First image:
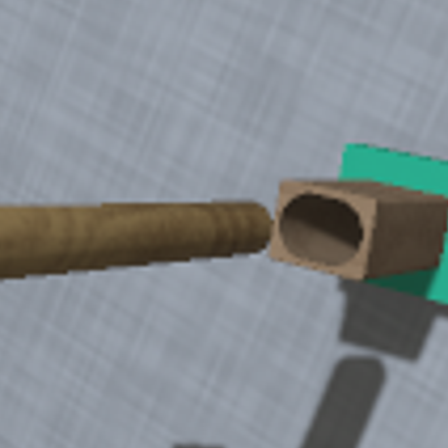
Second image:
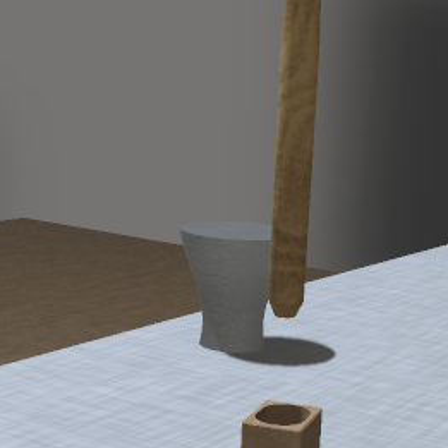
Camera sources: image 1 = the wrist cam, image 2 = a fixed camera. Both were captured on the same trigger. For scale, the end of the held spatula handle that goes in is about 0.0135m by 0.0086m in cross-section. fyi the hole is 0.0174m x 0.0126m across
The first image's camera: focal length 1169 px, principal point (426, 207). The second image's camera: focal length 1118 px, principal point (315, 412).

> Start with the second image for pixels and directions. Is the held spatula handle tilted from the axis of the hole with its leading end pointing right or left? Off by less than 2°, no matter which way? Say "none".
none
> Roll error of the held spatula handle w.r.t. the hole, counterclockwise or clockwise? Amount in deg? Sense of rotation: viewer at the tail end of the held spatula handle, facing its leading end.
counterclockwise, 18.1°
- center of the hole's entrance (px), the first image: (320, 229)
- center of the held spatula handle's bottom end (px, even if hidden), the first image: (249, 228)
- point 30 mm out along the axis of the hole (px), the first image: (234, 235)
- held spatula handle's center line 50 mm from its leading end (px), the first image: (42, 241)
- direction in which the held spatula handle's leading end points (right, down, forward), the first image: [0.38, -0.01, 0.93]
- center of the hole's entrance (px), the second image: (283, 414)
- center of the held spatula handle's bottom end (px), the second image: (284, 314)
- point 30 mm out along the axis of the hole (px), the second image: (290, 297)
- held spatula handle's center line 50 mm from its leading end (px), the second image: (297, 102)
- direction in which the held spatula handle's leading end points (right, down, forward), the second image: [-0.06, 0.95, 0.31]
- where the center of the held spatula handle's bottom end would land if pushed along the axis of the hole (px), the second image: (279, 413)
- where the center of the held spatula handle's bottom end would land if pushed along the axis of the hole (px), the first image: (321, 224)
